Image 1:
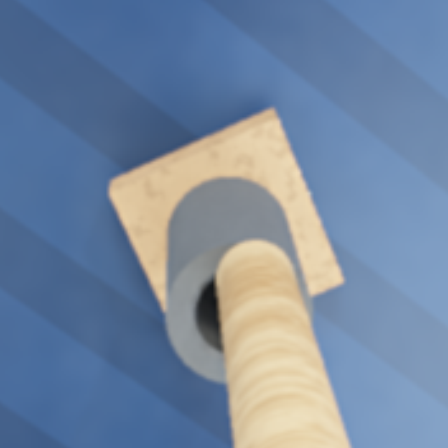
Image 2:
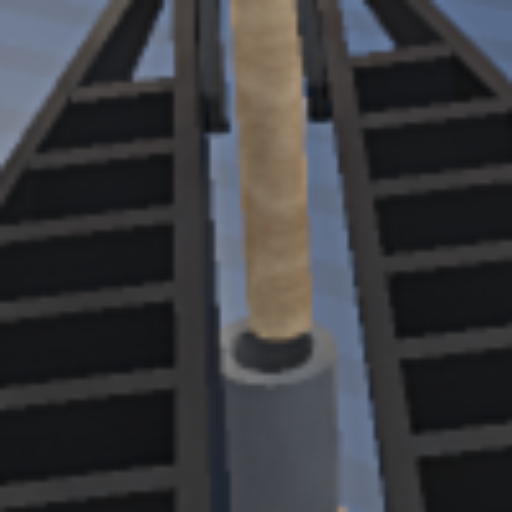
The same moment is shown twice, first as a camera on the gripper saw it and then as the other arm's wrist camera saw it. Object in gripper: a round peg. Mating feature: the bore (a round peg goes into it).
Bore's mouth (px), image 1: (239, 315)
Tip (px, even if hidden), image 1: (254, 277)
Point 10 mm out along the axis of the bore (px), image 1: (244, 355)
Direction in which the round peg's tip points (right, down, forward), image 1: [-0.01, -0.37, 0.93]
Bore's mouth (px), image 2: (272, 348)
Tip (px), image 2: (280, 326)
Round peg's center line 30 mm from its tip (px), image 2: (267, 54)
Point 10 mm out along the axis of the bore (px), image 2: (269, 262)
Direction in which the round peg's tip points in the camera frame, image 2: [0.04, 0.94, 0.34]
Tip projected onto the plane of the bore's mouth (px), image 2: (280, 328)
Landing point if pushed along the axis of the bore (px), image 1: (254, 276)

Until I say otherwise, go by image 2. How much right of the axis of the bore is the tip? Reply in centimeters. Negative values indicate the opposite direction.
0.09

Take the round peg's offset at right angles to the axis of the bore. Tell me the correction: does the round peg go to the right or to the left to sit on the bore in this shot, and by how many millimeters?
To the left, 0.9 millimeters

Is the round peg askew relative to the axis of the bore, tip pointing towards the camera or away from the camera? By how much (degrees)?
Towards, 3.0°

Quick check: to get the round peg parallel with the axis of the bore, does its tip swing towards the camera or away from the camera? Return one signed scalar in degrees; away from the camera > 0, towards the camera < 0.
3.0

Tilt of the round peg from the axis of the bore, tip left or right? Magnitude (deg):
Right, 0.6°

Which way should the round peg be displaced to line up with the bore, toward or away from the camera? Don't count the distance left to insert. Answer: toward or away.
toward

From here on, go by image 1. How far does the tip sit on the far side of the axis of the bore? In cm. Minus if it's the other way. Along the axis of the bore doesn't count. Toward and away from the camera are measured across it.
-0.32
